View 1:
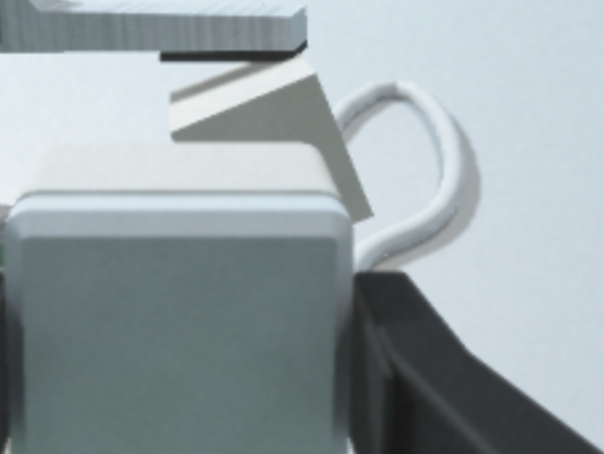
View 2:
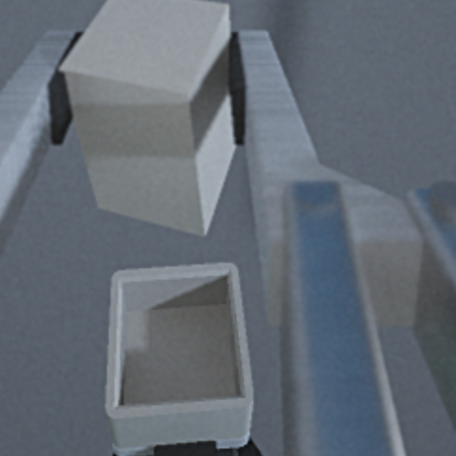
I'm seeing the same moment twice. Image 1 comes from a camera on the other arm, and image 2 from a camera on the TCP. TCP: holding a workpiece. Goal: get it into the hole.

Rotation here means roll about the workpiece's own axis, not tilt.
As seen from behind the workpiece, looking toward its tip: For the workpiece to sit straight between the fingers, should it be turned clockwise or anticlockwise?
anticlockwise

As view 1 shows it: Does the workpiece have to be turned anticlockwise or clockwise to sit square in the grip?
clockwise

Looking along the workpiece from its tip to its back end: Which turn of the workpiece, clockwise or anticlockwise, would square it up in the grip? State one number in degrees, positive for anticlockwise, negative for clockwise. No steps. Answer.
-18
